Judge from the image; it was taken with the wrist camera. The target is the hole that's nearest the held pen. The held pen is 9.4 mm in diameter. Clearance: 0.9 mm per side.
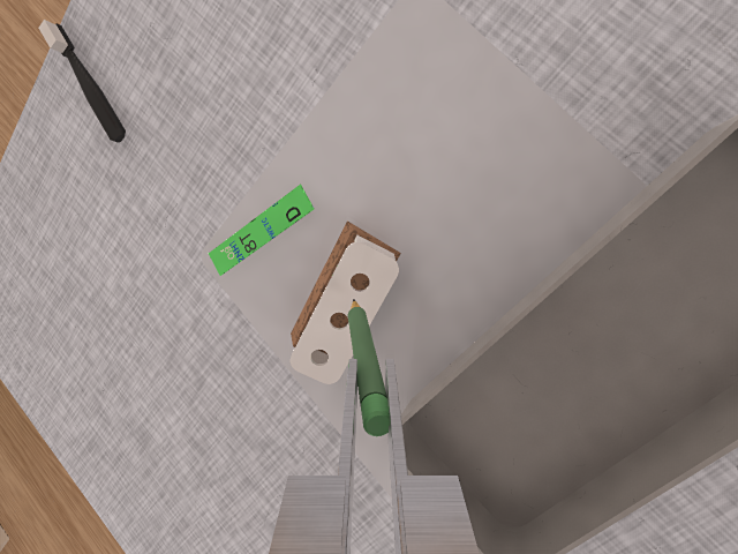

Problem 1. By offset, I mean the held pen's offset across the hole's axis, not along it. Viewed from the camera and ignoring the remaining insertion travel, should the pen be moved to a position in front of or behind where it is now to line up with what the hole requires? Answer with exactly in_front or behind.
in_front

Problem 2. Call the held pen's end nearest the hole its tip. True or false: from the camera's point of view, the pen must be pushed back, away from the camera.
False

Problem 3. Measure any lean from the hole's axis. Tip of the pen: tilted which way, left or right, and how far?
6° to the left

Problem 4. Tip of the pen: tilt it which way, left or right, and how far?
6° to the right

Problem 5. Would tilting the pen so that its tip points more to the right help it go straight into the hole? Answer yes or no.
yes

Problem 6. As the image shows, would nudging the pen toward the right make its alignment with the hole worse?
No

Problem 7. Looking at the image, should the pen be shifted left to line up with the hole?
No
